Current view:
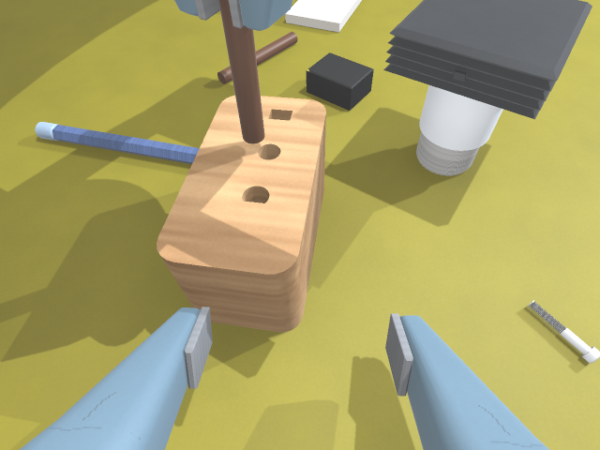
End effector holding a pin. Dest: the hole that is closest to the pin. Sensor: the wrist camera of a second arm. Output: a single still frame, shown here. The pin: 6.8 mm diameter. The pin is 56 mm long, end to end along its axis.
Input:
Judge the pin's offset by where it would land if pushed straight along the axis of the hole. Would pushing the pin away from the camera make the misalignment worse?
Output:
Yes
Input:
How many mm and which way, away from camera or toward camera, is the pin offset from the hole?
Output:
3.2 mm away from the camera.
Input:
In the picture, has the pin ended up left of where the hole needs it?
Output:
Yes
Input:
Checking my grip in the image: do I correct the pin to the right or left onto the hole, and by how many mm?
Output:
Right, 4.0 mm
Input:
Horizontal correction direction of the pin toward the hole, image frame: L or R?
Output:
R
